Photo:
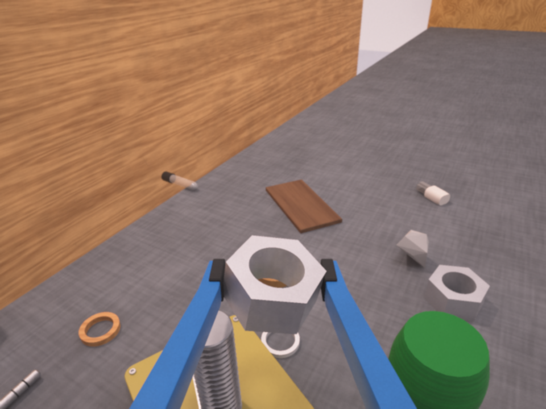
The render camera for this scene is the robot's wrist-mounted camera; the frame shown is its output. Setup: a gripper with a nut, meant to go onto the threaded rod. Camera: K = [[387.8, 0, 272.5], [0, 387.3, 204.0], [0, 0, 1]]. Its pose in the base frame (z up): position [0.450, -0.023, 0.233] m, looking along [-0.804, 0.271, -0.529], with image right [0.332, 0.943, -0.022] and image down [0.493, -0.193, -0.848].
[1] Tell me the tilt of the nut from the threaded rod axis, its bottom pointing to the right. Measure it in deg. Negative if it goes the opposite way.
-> -10
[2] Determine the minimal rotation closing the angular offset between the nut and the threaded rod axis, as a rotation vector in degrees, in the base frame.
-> [9, -7, 0]
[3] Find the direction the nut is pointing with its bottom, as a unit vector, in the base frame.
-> [-0.11, -0.15, -0.98]
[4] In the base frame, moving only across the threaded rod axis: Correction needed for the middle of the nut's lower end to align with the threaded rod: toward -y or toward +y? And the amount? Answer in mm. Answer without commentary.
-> -y, 29.3 mm
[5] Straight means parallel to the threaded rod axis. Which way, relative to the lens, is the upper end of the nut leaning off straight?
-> Toward the lens
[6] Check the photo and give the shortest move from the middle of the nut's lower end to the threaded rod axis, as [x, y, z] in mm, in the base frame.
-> [-6.5, -29.3, 0.0]
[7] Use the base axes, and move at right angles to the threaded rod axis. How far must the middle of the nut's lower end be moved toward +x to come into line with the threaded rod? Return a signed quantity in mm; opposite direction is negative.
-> -6.5
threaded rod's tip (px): (208, 326)
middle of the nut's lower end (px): (269, 297)
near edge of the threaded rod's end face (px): (208, 345)
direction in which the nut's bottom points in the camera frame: [-0.16, 0.81, 0.57]
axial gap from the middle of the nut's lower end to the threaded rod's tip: 14.9 mm
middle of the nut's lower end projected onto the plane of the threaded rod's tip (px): (270, 319)
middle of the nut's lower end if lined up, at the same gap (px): (204, 304)
